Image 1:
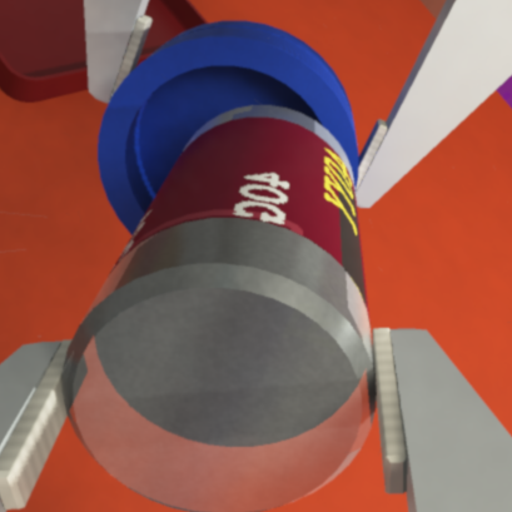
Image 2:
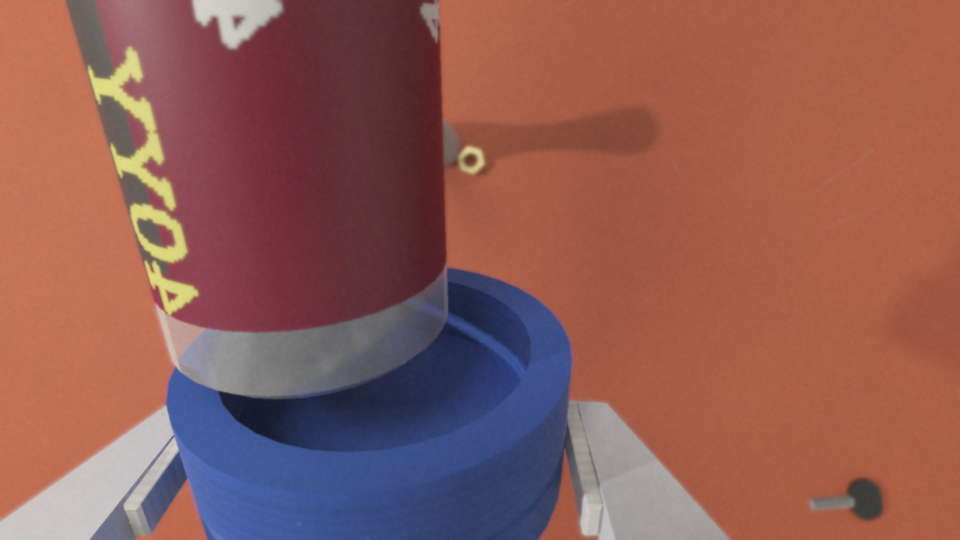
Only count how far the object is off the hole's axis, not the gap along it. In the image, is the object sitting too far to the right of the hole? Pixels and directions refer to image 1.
Yes
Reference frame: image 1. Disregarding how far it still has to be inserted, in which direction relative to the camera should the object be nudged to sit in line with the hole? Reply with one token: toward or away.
toward
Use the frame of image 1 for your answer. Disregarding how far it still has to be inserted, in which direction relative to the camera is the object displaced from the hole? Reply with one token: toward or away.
away
